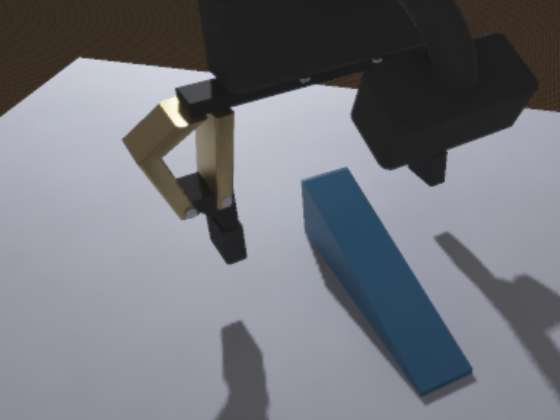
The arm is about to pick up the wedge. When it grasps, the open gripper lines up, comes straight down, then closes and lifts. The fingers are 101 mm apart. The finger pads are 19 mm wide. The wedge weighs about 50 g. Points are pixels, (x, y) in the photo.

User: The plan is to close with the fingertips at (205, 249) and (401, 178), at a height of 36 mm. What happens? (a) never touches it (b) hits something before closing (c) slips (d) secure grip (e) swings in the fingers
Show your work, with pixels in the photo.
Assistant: Way in: clear.
Between the pads: nothing. They close 6 mm short of it.
Answer: a
